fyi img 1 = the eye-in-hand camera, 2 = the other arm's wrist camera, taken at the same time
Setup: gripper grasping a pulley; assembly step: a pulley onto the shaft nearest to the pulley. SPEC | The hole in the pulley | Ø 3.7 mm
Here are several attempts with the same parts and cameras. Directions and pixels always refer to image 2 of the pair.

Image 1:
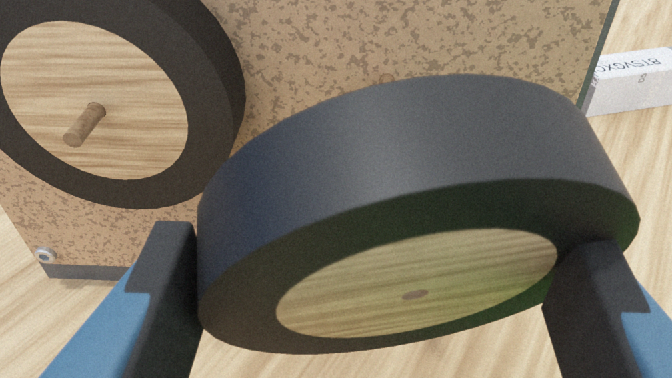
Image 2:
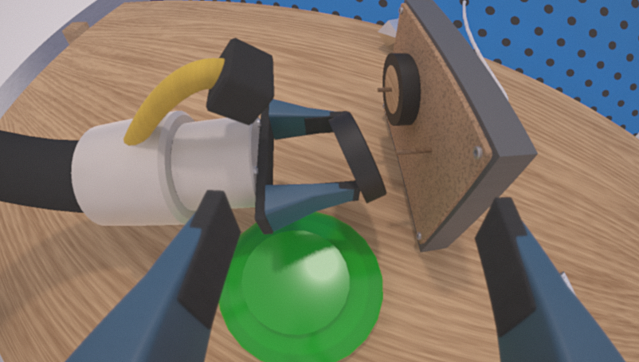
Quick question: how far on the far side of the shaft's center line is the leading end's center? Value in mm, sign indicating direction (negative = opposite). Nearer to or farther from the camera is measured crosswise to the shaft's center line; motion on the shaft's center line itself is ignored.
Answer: -1.6
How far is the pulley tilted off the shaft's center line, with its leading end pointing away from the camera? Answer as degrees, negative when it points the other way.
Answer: -7
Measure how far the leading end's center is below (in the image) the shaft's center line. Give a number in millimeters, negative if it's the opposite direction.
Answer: -1.1
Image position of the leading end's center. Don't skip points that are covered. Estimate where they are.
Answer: (367, 152)

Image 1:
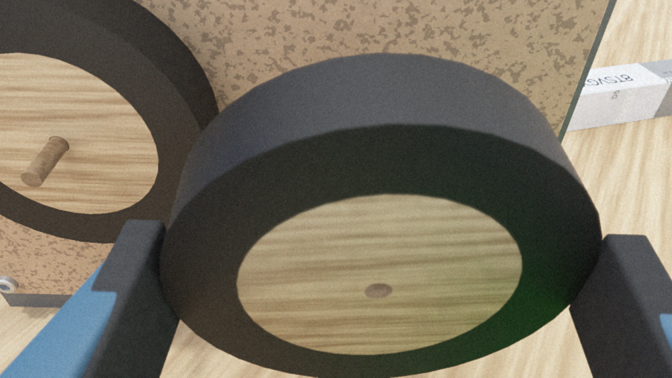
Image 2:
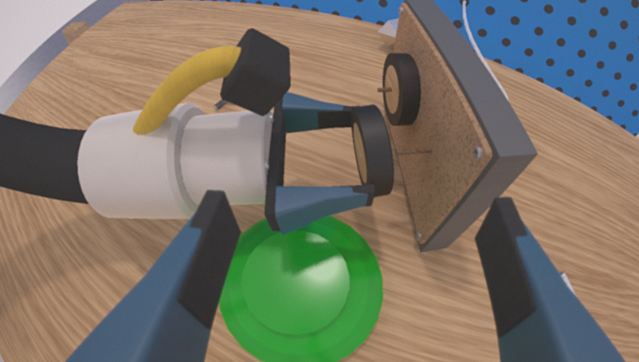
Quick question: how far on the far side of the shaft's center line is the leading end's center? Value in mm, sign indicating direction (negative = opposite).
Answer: -2.0
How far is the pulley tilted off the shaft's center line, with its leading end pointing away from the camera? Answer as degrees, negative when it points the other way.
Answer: -1
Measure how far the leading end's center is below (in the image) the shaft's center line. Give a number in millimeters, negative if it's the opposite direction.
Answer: -2.4
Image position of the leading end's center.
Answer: (381, 149)

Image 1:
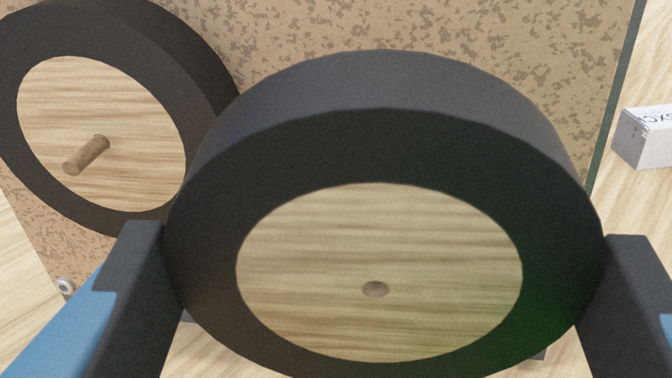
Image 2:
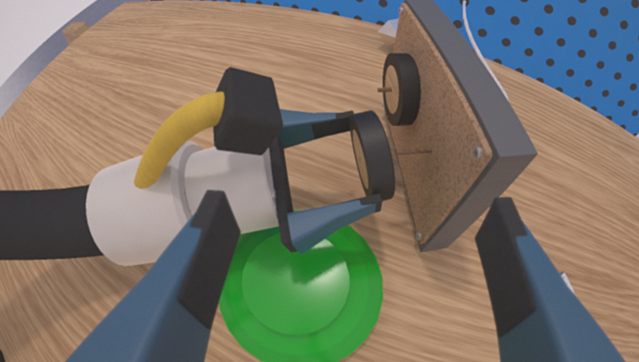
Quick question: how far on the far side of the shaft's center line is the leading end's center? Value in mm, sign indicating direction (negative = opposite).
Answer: -0.8
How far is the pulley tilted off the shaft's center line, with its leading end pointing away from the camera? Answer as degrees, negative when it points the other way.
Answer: -2
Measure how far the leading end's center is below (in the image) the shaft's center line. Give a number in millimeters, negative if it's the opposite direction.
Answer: 0.6
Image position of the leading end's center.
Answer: (381, 154)

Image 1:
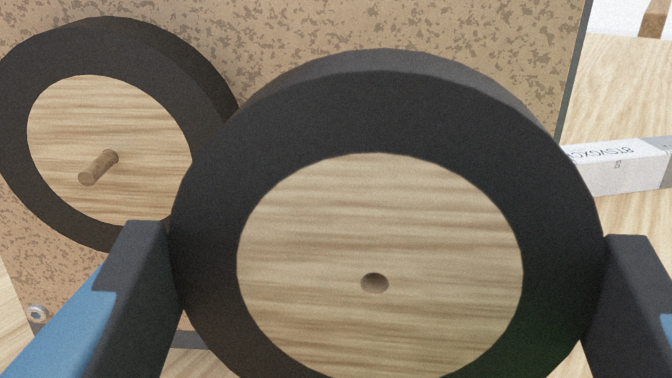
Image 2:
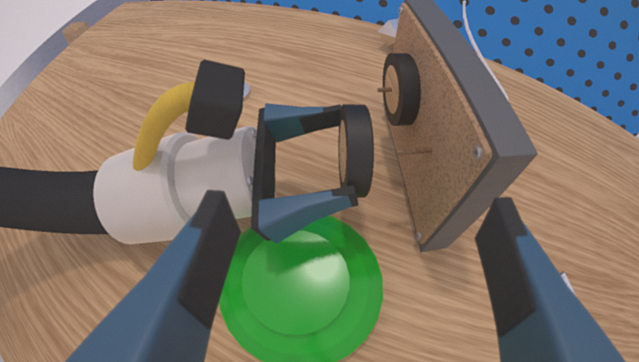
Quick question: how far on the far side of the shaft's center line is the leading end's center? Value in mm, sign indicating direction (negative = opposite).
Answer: -2.9
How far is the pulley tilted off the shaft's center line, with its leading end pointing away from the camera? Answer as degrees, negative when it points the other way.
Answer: 1
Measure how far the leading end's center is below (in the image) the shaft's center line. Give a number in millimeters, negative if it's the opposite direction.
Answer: -2.2
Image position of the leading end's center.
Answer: (364, 150)

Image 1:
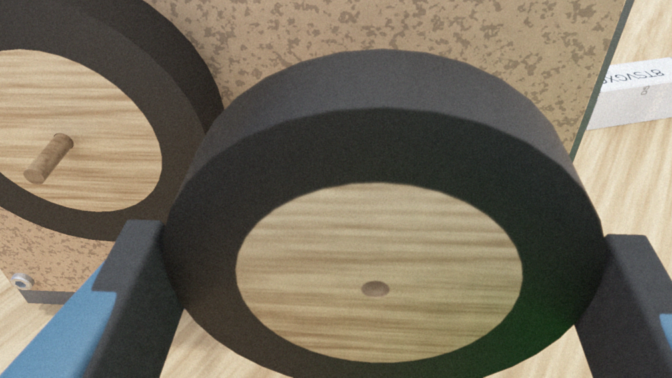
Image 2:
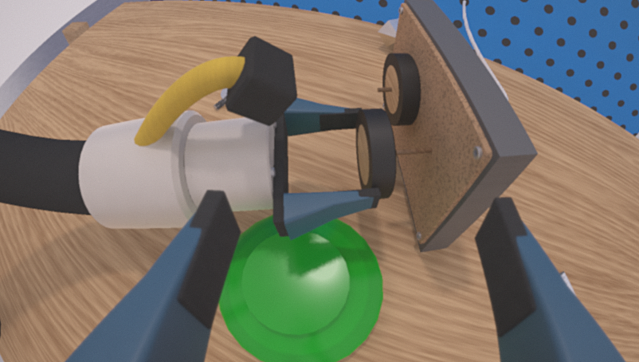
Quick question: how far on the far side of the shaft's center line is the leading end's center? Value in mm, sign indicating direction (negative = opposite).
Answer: 0.0
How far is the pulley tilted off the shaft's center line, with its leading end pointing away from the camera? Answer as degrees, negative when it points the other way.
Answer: 0
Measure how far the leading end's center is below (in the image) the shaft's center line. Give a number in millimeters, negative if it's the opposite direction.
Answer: 0.0
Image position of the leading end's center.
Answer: (384, 153)
